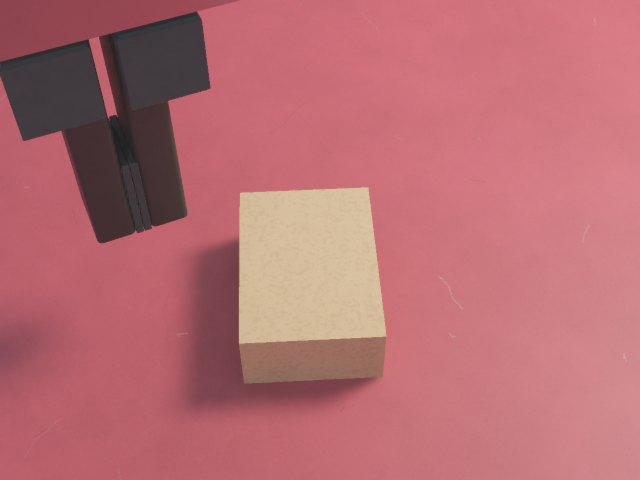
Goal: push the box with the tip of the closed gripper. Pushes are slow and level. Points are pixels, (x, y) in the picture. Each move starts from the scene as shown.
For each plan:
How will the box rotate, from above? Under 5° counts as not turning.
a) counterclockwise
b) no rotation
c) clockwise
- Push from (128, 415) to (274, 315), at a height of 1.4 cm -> a
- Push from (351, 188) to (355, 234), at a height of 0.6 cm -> c
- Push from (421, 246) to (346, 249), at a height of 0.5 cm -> a
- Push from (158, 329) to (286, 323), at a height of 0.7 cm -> a
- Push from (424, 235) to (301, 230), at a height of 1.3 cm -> a
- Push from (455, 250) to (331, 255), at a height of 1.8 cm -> a
